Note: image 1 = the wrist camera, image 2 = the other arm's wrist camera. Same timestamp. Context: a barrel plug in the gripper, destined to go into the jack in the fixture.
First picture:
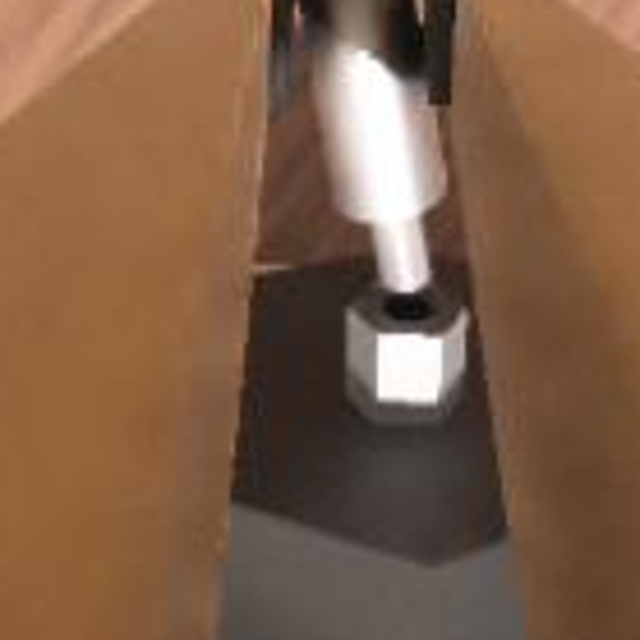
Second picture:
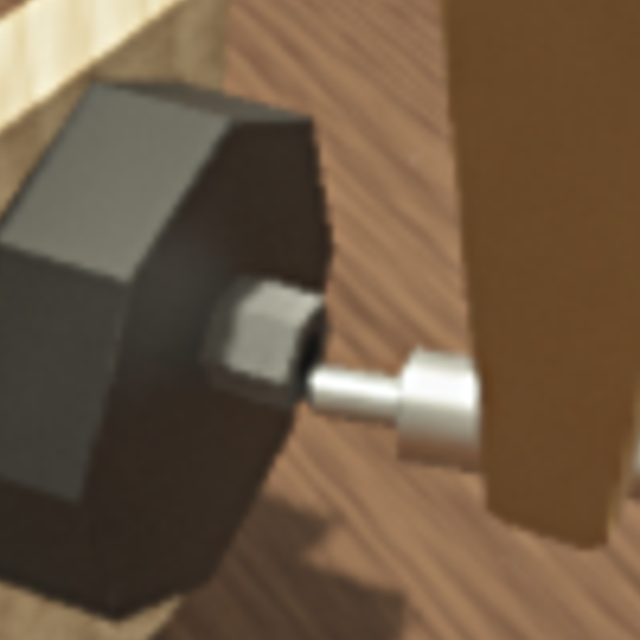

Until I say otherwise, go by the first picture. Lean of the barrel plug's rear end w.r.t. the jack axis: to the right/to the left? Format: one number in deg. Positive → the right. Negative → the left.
-11

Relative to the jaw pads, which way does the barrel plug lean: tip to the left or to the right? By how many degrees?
12° right

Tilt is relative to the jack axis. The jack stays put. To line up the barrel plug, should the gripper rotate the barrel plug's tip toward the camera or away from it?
Rotate the tip 2° toward the camera.

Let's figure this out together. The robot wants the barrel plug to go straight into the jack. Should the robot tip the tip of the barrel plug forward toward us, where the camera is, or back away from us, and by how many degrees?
Forward toward us, 2 degrees.

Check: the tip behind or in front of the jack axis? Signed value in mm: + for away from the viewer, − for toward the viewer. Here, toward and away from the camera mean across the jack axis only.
+4

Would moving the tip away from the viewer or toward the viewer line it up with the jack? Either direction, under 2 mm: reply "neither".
toward
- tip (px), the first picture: [406, 285]
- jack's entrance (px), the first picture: [407, 309]
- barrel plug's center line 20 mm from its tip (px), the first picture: [377, 116]
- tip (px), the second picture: [310, 389]
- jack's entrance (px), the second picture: [308, 355]
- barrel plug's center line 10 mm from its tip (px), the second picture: [399, 404]
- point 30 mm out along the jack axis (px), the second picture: [565, 433]
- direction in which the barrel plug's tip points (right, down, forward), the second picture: [-0.97, -0.14, 0.18]
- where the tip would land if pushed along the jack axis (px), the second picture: [306, 388]
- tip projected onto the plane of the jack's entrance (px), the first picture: [406, 289]

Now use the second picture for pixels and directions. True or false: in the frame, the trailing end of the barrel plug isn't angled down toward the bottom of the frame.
True

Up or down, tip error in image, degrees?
Down 8°

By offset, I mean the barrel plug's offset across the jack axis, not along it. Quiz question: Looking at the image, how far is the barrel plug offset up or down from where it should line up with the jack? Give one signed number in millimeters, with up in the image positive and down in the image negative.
-3 mm
